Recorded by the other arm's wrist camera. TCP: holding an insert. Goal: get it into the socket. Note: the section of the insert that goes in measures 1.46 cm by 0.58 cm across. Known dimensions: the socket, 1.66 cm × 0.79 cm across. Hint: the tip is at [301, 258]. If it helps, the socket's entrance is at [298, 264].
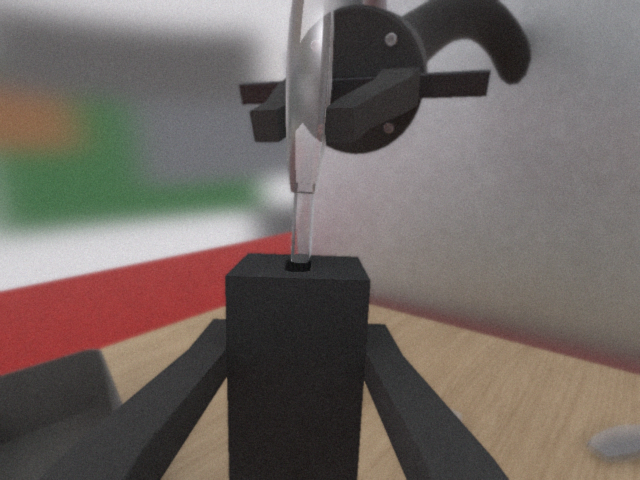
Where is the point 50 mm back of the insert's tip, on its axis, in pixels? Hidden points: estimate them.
[310, 97]

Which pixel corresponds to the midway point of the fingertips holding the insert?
[300, 126]

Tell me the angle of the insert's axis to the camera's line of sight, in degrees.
77°

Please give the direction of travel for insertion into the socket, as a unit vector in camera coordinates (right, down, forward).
[-0.04, 0.98, 0.19]

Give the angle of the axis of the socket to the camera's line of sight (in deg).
76°

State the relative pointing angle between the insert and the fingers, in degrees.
67°

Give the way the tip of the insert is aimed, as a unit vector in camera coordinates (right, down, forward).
[-0.07, 0.98, 0.19]

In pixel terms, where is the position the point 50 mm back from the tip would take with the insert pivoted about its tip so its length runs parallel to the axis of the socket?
[305, 97]

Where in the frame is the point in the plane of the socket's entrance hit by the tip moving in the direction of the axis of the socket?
[301, 260]

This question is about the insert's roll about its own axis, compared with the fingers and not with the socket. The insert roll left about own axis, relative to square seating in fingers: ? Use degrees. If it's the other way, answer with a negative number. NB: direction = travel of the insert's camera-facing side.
-14

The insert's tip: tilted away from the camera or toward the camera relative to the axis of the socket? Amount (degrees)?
0°

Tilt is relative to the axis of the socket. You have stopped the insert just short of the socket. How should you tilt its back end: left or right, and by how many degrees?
Left, 2°

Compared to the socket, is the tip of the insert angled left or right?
Left.

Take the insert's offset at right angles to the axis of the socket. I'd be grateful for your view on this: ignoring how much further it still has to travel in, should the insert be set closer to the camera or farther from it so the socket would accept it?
closer

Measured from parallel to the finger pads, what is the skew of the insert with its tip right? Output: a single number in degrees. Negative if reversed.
-2

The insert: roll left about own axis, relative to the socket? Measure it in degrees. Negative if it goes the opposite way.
+3

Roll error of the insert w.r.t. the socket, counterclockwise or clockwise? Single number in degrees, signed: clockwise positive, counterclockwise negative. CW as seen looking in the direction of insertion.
+3
